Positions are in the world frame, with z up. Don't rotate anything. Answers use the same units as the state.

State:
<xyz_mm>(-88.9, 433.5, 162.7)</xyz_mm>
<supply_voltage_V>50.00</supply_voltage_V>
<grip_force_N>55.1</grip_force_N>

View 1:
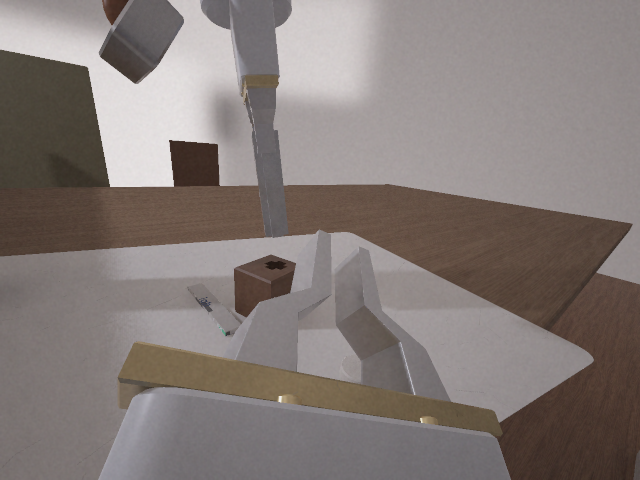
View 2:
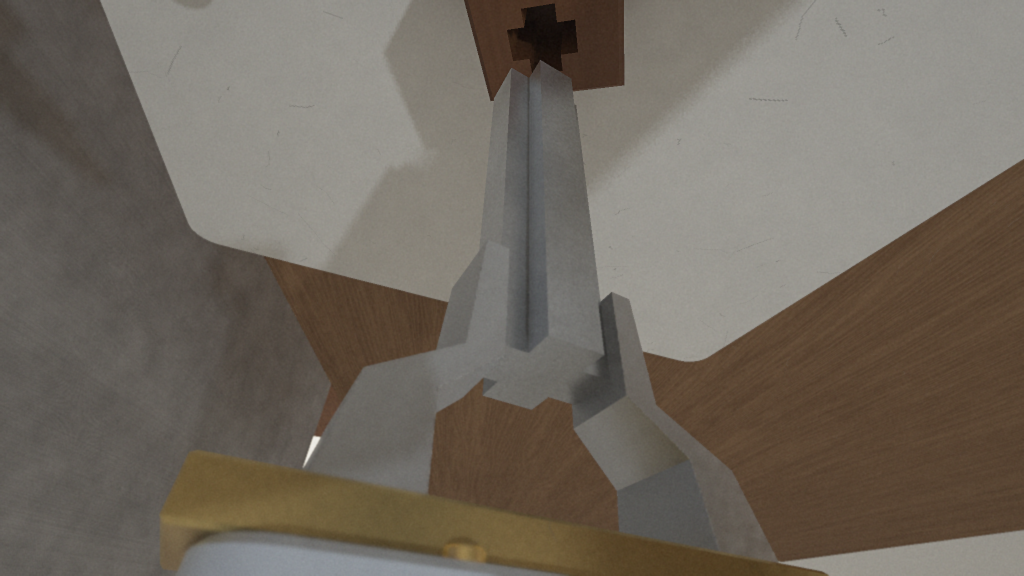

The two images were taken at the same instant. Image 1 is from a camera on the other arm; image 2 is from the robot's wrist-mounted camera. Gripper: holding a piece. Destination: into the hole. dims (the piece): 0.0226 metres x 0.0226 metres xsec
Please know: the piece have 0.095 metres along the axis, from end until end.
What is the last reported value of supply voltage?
50.00 V
